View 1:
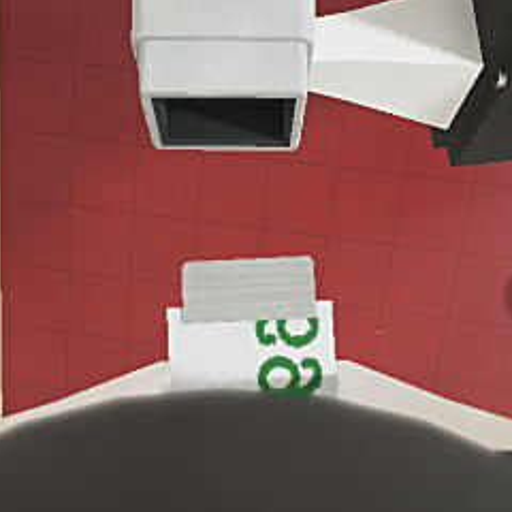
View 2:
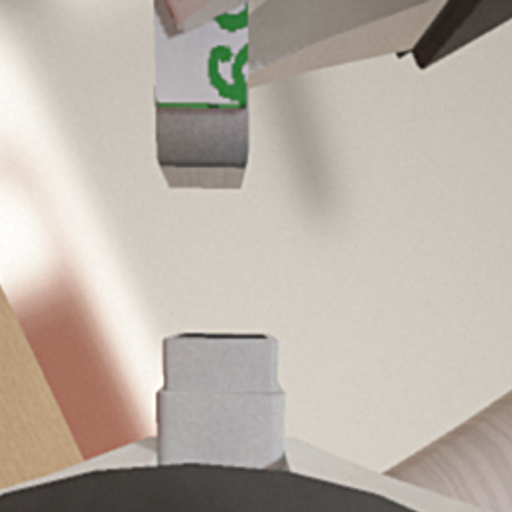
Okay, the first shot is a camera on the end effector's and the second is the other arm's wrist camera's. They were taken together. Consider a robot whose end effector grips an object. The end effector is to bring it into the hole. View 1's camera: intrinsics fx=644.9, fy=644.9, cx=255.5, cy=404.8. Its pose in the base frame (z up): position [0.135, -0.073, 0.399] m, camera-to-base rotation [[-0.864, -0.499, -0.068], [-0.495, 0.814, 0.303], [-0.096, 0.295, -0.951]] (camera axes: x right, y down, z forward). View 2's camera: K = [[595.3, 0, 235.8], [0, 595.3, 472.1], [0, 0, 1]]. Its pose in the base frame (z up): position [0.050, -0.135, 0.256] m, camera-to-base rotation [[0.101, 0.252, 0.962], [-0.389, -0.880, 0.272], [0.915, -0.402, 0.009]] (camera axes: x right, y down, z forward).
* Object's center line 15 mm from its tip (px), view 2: [203, 84]
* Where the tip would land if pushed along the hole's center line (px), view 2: [205, 336]
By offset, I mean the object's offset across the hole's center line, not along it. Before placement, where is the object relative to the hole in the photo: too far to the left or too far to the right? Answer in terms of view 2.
It's too far to the left.
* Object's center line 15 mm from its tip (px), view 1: [251, 347]
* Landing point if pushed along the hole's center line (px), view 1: [247, 132]
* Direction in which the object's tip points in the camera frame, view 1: [-0.05, -0.99, 0.11]
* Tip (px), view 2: [204, 179]
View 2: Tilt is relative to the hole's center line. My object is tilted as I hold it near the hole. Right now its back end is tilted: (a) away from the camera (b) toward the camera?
b
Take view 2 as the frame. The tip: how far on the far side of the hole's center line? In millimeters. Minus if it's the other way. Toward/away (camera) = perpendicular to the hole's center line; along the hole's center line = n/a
-4.3
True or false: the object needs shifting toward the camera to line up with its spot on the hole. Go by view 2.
False
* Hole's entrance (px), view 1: [224, 123]
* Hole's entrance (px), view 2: [222, 335]
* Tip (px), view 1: [248, 271]
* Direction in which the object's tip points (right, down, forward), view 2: [-0.01, 0.95, 0.30]
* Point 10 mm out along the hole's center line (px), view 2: [222, 283]
